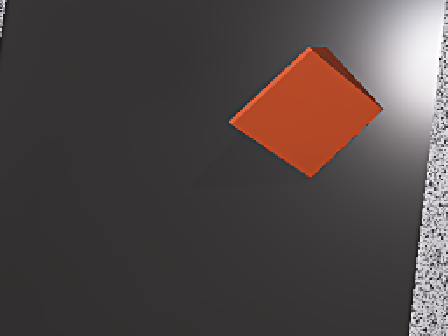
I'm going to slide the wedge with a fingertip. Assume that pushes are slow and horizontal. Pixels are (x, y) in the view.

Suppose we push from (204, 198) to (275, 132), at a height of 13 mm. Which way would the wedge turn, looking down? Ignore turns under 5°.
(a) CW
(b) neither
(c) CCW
b
